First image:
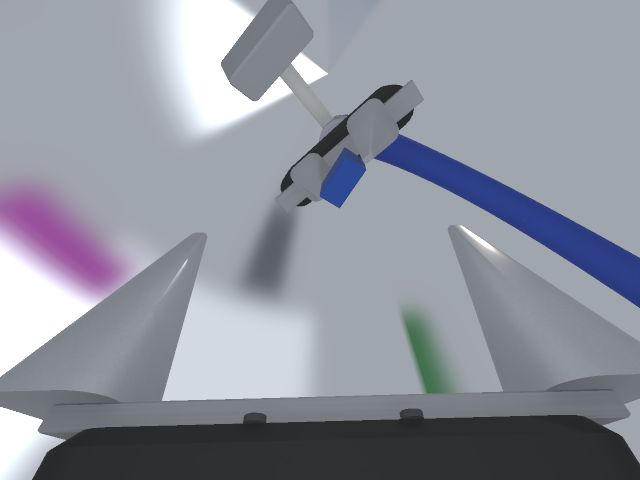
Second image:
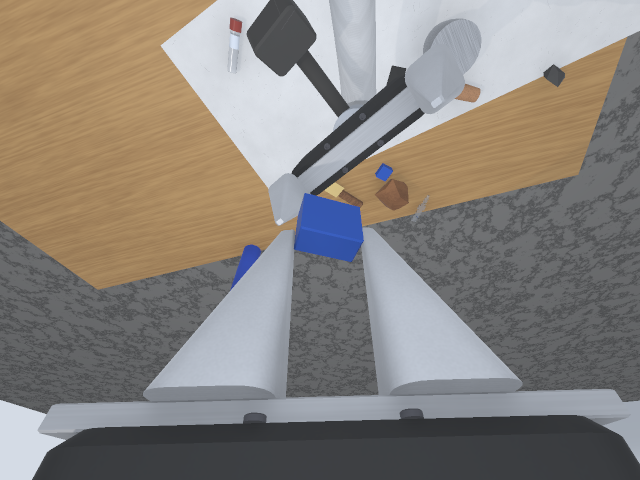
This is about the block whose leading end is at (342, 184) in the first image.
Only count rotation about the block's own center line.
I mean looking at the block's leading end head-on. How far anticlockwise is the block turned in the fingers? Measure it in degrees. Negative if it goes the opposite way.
+18
